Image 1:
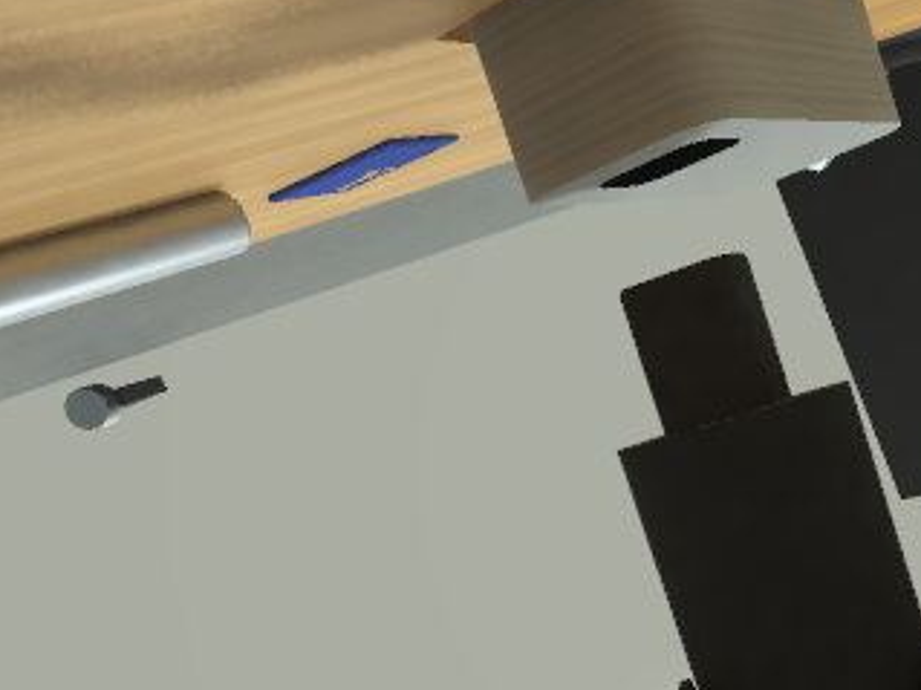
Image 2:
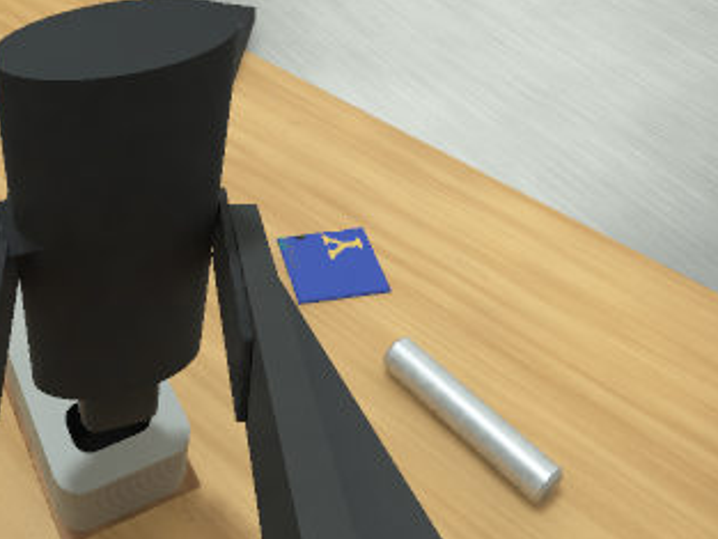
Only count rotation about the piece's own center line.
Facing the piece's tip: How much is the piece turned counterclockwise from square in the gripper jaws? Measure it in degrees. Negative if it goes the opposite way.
-14
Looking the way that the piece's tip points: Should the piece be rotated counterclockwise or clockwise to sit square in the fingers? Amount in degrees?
Clockwise, 14°
